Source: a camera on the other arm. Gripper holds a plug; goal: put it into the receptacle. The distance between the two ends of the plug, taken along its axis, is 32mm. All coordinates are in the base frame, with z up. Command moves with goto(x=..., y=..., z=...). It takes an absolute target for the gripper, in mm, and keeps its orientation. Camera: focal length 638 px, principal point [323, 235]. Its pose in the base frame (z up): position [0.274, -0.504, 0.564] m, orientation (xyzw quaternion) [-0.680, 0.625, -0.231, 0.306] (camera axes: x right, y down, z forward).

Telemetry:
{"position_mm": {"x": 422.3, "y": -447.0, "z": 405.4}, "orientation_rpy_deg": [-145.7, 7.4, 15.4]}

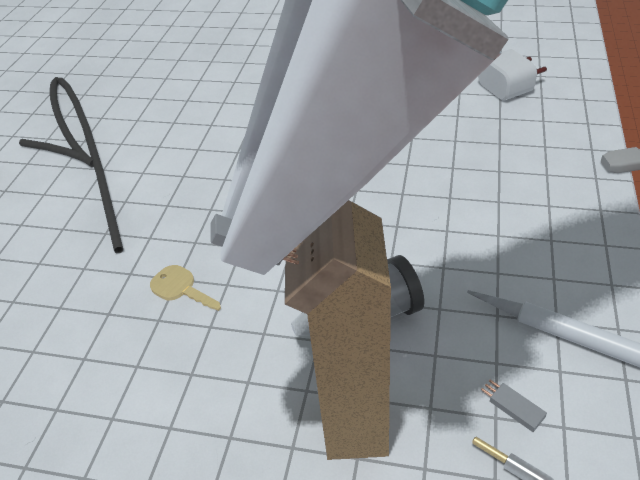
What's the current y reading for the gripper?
-447.0
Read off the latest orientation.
[-145.7, 7.4, 15.4]
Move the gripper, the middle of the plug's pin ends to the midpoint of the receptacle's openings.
goto(x=423.2, y=-452.5, z=407.3)
